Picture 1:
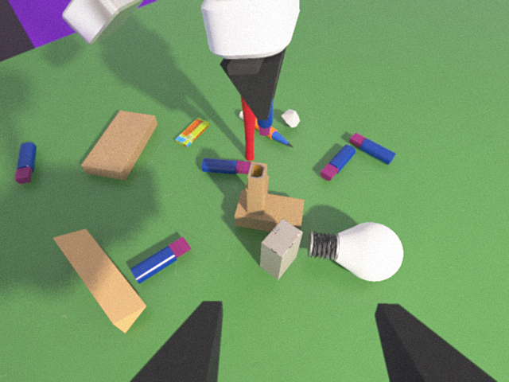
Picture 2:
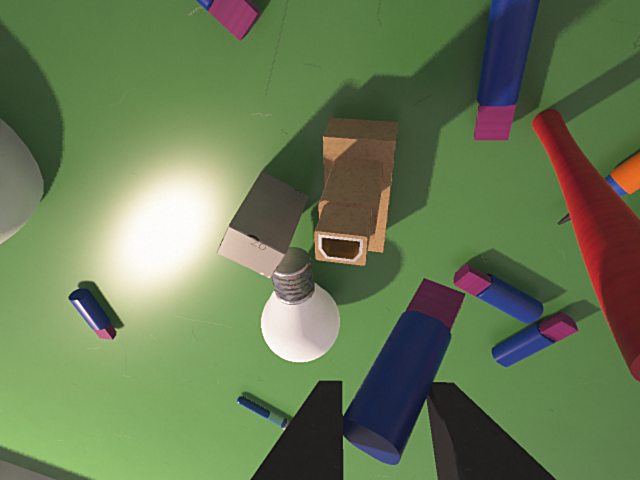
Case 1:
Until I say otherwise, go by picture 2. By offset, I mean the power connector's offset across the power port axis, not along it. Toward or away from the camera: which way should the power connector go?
Toward the camera

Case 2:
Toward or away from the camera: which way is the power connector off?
Away from the camera

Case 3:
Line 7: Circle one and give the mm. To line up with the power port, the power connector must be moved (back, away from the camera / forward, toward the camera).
Forward, toward the camera, 1 mm

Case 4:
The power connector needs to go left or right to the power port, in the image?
Left

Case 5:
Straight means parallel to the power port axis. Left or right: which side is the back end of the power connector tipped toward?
Left

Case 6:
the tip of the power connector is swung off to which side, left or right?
right
